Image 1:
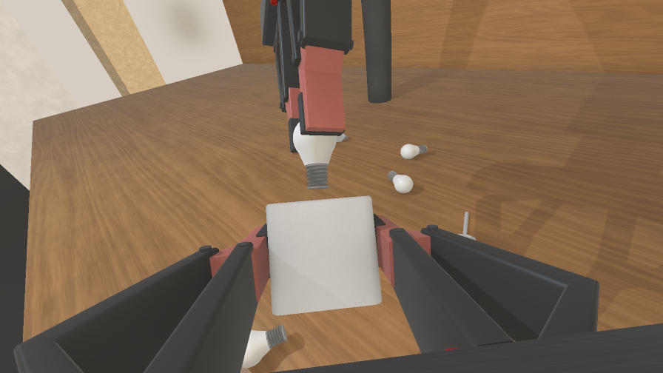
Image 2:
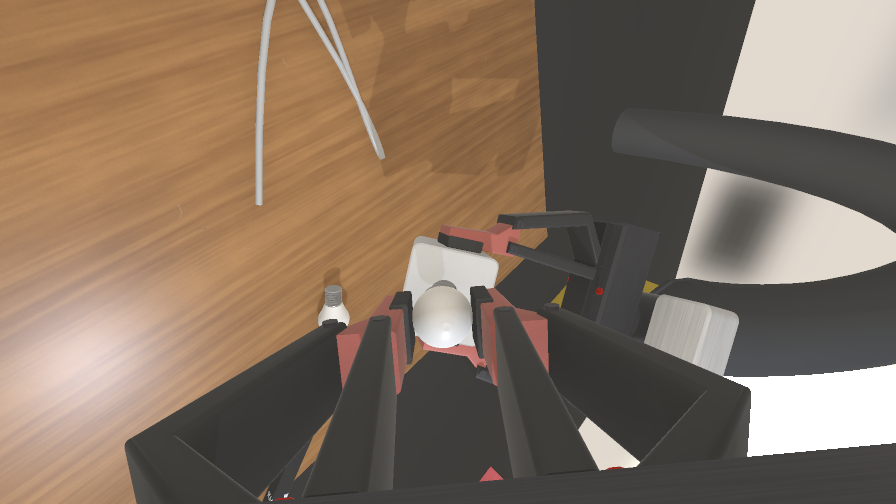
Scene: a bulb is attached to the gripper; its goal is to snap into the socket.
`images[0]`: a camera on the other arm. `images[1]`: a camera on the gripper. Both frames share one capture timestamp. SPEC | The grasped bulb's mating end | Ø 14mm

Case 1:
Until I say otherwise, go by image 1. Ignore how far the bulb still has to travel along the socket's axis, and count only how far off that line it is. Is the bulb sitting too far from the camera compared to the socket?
Yes
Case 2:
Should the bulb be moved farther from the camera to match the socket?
No
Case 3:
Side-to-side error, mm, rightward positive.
-1.4 mm
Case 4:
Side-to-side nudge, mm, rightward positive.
1.4 mm
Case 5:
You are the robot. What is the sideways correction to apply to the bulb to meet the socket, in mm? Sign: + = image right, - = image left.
+1.4 mm
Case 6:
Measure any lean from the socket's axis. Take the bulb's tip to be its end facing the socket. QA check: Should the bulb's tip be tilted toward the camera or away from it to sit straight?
The tip should be tilted 3° toward the camera.
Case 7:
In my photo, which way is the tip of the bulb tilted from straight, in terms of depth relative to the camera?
Away from the camera
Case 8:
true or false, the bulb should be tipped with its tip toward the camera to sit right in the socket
true
